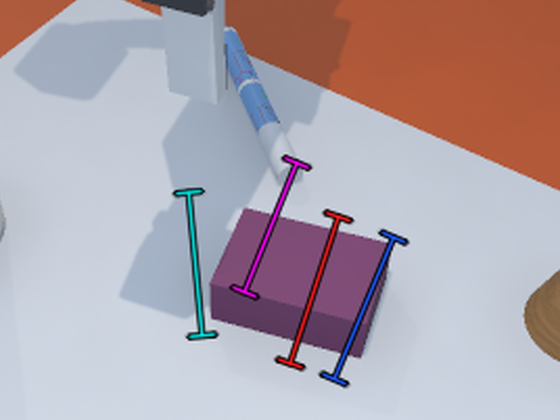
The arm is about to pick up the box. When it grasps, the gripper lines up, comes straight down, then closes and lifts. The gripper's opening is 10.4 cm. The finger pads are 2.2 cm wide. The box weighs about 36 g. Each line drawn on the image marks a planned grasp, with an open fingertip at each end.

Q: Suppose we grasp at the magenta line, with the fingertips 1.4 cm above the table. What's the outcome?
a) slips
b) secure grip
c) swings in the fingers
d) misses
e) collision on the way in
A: e
